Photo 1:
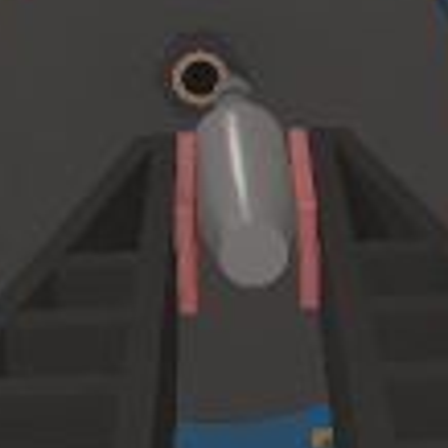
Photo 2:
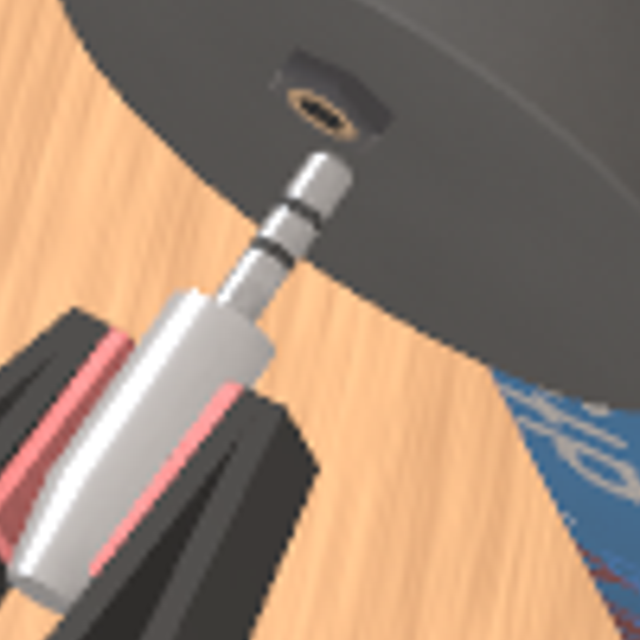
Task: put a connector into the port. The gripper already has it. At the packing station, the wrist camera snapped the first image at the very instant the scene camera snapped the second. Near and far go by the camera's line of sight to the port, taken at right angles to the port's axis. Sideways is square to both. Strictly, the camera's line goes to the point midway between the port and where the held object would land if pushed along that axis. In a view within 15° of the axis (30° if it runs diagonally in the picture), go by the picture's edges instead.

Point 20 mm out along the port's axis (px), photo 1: x=198, y=156
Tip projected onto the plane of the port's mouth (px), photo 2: x=357, y=132
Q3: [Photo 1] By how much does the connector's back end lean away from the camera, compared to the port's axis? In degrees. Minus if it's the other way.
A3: 0
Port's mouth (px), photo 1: x=200, y=78
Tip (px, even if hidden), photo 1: x=230, y=90
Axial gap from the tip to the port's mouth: 2.6 mm
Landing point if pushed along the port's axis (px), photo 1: x=230, y=81
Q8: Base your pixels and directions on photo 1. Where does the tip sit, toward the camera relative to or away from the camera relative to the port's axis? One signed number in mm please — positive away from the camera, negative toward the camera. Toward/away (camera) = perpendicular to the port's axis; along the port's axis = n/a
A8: 0.3
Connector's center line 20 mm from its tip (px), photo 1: x=241, y=172
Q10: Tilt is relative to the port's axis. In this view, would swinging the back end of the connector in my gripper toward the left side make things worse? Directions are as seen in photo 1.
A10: No
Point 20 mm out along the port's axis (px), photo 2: x=151, y=341
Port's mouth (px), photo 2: x=321, y=113
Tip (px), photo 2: x=335, y=161
